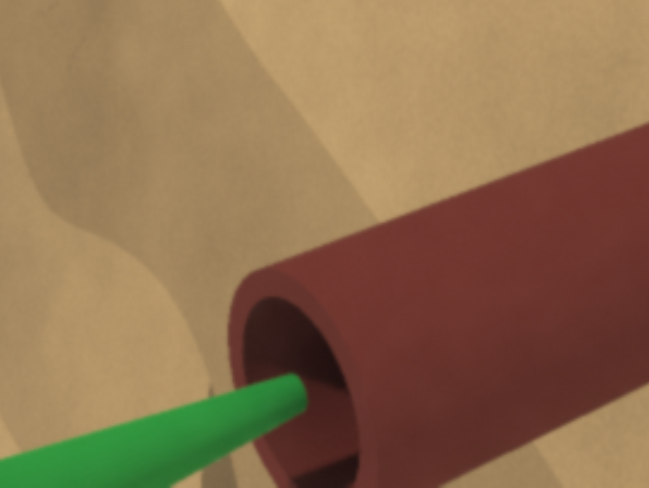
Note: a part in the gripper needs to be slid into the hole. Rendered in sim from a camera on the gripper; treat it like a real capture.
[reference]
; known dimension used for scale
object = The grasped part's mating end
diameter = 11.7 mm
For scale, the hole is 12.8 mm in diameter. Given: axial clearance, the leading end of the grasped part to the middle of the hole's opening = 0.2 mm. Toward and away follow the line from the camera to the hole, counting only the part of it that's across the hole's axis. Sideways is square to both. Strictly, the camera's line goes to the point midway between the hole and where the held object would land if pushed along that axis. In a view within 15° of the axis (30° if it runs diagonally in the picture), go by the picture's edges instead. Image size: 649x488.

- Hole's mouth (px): (298, 399)
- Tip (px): (296, 392)
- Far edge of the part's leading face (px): (288, 396)
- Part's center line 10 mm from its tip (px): (151, 454)
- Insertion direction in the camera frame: [0.78, -0.16, 0.60]
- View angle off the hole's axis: 63 deg
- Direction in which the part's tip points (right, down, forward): [0.78, -0.16, 0.60]
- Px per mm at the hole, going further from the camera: 7.7
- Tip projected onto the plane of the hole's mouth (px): (298, 391)

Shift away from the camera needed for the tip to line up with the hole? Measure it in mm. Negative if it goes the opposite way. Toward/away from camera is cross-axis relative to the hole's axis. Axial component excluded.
0
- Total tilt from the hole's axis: 0 deg
